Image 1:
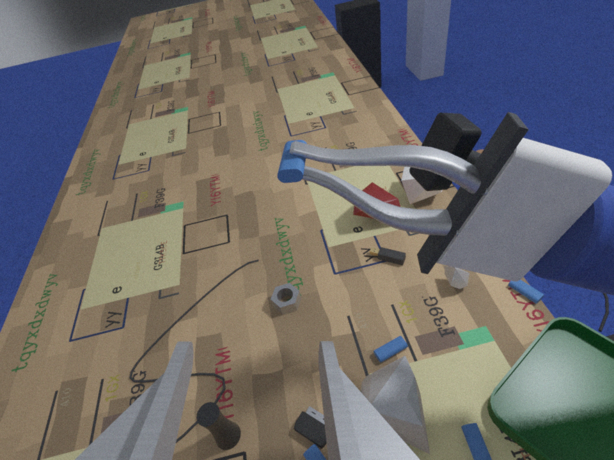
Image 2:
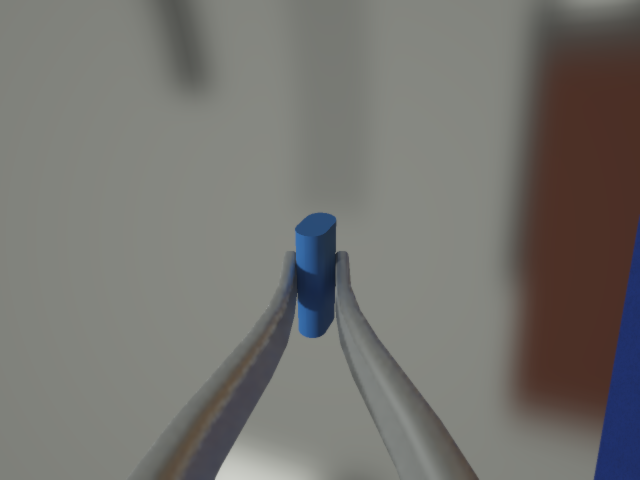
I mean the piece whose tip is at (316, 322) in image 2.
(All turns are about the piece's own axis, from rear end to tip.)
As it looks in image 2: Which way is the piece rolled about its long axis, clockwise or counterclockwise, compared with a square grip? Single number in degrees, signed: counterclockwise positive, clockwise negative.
-23
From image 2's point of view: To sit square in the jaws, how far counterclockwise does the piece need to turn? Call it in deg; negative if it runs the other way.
23
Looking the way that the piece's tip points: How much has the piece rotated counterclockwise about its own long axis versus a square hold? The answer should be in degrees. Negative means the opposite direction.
-23
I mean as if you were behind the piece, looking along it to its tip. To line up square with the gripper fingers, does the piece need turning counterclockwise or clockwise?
counterclockwise
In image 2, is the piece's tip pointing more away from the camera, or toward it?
away
